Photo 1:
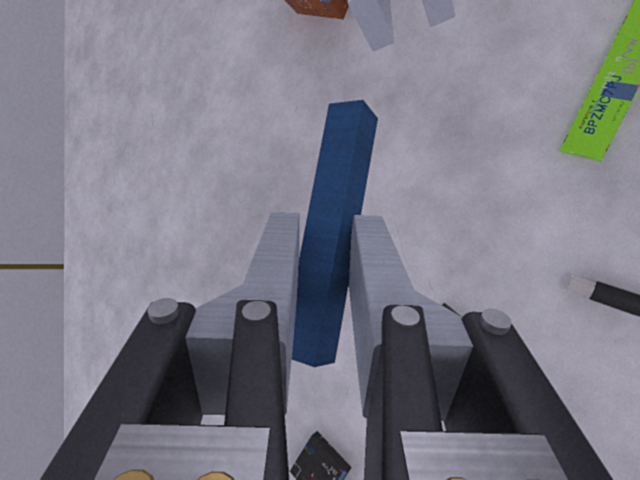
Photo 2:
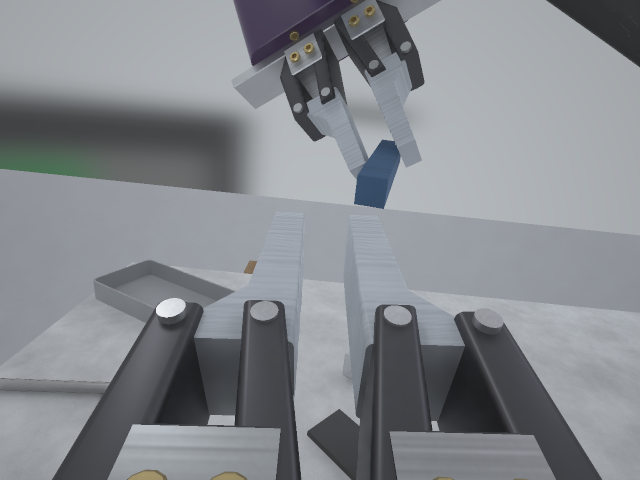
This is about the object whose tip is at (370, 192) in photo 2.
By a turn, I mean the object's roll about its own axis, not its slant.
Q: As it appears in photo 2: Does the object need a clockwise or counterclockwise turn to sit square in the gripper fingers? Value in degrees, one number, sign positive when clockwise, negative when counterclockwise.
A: -32
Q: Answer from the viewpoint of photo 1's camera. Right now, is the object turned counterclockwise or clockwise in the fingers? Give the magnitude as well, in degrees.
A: counterclockwise, 32°
